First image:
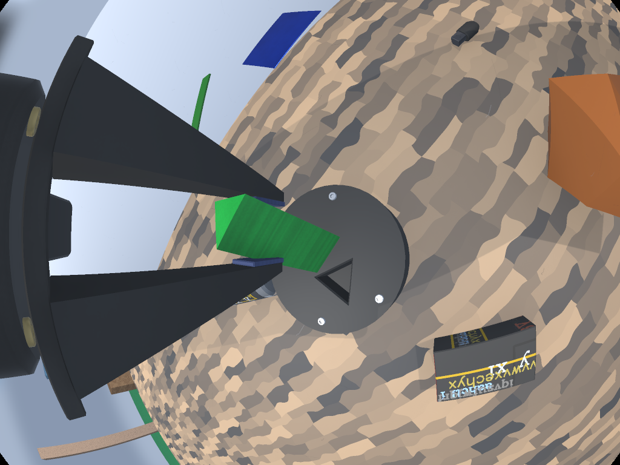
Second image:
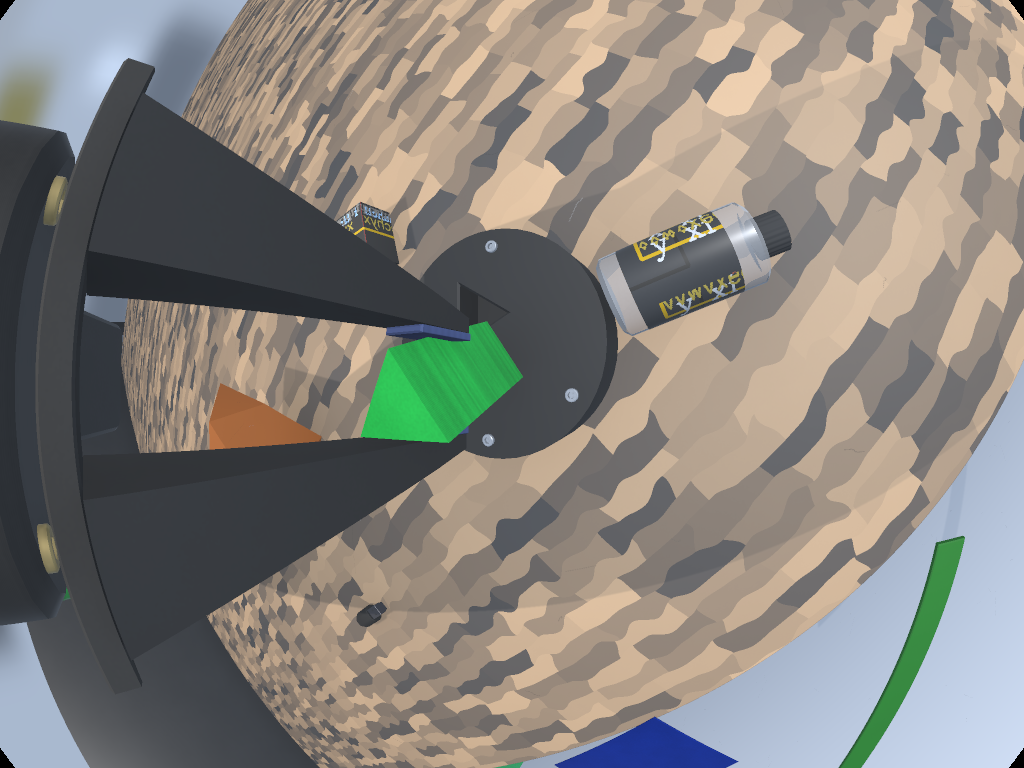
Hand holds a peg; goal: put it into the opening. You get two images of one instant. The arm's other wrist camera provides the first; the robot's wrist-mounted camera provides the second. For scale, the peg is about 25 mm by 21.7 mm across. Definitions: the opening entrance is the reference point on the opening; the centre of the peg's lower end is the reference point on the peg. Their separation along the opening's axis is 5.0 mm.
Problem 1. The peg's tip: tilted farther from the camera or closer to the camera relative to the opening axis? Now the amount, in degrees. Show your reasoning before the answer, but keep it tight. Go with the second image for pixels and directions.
Tip at (490, 358)
50 mm back along its center line: (428, 392)
If it were straight, that would be at (401, 360)
The difference has a component of 26.1 px closer to the camera
At about 2.84 px/mm, that's 26.1 / 2.84 = 9.2 mm
Its back end leans asin(9.2 / 50) = 11° that way, so its tip points farther from the camera
So: Farther, 11 degrees

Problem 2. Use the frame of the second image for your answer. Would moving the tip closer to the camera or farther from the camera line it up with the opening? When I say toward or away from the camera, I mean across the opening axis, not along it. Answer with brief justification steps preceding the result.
The second image: tip at (490, 358), opening at (473, 314)
The first image: tip at (320, 248), opening at (338, 280)
Let g be the gap along the axis, d the offset away from the second image's camera, and s the offset downward in the second image
s ≈ 17.0 mm
In the second image it looks -9.1 mm out along the axis: 0.53 g + 0.84 d - 0.08 s = -9.1
In the first image it looks 5.6 mm out along the axis: 0.41 g - 0.83 d - 0.38 s = 5.6
Solving: g = 4.7 mm, d = -12.2 mm
So: Farther

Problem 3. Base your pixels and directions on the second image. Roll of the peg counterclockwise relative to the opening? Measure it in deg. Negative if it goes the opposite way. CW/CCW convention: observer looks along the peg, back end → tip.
-29

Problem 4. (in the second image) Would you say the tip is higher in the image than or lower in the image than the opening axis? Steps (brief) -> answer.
Tip at (490, 358), opening at (473, 314)
Gap along the axis ≈ 5.0 mm
Pushed straight in, it lands at (496, 358)
Its miss has a component of 42.6 px down in the image
Scale that way ≈ 2.5 px/mm
Offset = 42.6 / 2.5 = 17.0 mm
So: Lower

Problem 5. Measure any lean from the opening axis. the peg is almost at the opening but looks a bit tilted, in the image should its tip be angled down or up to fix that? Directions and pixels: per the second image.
its tip should be angled down.

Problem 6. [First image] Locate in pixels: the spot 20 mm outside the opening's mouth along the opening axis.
(322, 284)

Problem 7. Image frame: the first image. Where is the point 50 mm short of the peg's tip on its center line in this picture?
(254, 225)

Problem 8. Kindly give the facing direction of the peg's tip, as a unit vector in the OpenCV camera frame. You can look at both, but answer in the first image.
[0.62, 0.26, 0.74]

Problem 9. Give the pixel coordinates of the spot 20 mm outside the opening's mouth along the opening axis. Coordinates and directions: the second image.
(444, 309)

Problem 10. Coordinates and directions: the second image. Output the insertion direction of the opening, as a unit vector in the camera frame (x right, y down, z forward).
[0.44, -0.06, 0.90]

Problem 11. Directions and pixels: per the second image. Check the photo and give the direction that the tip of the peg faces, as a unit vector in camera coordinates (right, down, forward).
[0.27, -0.24, 0.93]

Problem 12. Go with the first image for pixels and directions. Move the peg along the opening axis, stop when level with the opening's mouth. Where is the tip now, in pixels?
(324, 249)

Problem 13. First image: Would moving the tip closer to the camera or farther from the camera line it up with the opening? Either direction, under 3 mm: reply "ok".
Closer

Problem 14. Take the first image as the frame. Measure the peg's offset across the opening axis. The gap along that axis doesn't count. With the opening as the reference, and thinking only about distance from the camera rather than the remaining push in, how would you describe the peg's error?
Further from the camera than the target
